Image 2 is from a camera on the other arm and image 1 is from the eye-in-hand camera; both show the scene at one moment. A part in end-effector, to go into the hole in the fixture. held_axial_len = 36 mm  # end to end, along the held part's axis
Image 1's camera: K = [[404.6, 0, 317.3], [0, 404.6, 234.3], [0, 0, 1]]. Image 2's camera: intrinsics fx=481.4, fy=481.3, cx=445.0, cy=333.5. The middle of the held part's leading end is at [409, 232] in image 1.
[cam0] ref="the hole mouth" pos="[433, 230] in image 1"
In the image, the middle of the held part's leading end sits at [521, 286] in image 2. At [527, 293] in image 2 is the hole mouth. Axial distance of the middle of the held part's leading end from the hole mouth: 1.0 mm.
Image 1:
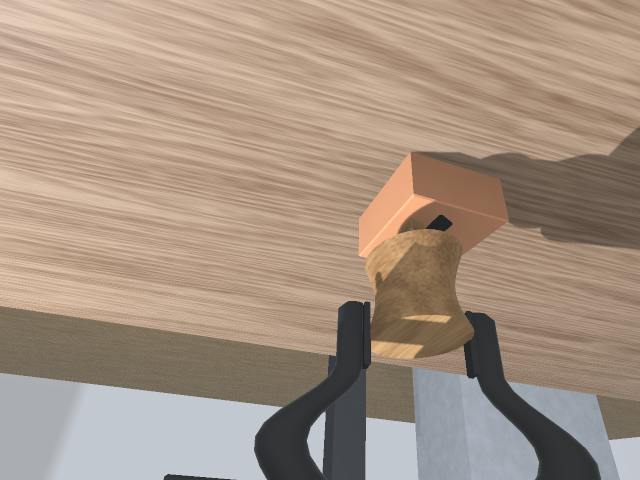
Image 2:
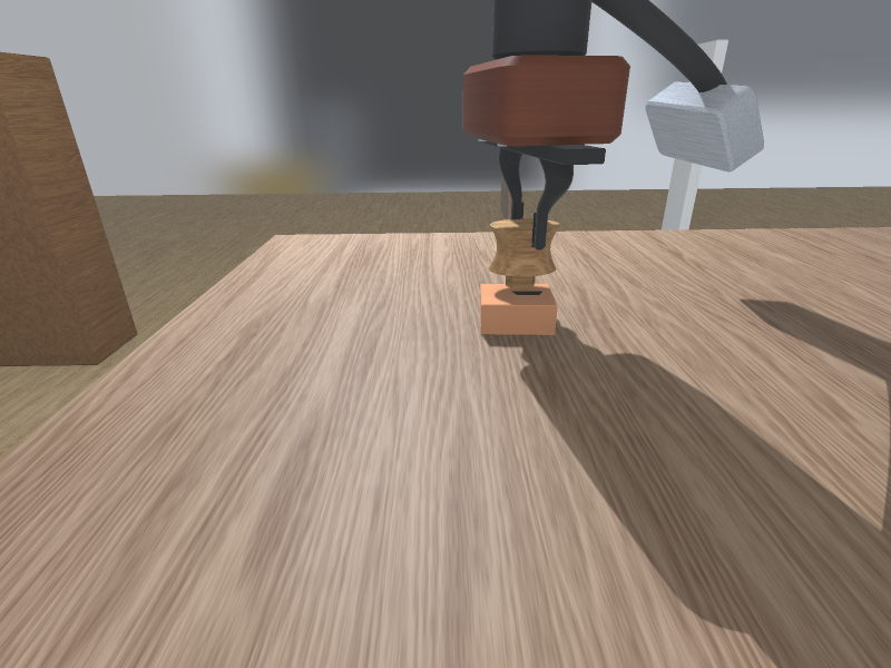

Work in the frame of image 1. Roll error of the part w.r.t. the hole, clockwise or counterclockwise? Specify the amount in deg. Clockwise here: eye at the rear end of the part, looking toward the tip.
7 degrees counterclockwise
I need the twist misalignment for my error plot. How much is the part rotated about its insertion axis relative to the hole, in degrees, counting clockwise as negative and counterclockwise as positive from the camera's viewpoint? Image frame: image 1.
7°
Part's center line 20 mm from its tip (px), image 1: [413, 288]
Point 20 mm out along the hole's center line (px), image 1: [439, 286]
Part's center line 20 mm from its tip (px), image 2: [523, 252]
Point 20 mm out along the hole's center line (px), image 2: [529, 258]
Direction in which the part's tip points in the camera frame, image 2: [0.01, 0.90, 0.43]
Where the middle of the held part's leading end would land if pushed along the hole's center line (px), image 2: [520, 288]
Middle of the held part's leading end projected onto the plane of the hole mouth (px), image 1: [409, 230]
